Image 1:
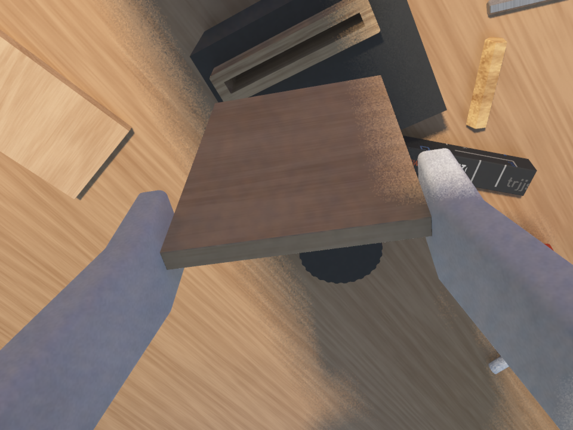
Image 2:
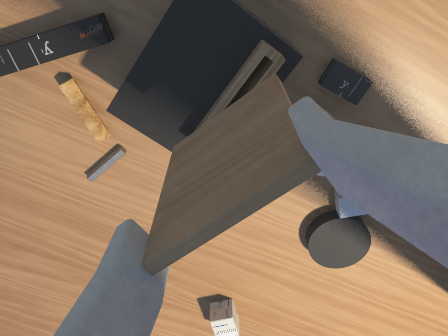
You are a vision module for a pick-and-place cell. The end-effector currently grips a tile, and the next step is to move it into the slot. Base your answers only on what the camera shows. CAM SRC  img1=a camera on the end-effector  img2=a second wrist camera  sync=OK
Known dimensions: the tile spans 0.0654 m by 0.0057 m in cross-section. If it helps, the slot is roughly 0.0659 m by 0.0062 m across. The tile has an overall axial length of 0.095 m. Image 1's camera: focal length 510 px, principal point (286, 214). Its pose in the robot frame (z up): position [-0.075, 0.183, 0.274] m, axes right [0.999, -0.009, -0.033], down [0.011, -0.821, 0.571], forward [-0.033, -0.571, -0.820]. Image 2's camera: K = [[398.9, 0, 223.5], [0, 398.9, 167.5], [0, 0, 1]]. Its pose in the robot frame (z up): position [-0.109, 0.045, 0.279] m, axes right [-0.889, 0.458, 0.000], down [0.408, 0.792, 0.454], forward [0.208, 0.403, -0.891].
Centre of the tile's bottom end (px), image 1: (297, 96)
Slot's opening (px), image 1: (292, 55)
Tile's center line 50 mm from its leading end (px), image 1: (295, 156)
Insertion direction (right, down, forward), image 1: [0.03, -0.57, 0.82]
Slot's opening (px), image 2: (234, 104)
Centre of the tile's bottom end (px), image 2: (225, 115)
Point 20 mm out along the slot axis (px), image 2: (235, 116)
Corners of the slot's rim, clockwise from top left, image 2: (265, 55), (273, 61), (206, 148), (198, 143)
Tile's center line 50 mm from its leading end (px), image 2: (225, 157)
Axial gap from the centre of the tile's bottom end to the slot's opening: 31 mm
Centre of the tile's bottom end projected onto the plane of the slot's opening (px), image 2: (225, 97)
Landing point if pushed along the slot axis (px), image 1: (298, 69)
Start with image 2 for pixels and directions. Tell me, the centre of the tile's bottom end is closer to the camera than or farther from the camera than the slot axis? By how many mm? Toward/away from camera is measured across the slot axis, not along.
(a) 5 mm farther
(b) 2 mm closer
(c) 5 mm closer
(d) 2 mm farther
c
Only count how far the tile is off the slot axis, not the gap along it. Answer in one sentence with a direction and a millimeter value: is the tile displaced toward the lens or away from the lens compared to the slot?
It is displaced 5 mm toward the lens.
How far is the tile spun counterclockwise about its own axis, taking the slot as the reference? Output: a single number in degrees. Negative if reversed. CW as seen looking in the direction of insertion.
-17
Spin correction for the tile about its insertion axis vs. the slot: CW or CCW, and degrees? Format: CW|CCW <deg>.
CCW 17
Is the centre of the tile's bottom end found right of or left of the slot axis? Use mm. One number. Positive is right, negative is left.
-5
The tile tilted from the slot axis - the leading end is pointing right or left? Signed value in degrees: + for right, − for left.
0
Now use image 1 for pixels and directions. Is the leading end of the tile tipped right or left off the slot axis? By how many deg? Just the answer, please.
0 deg
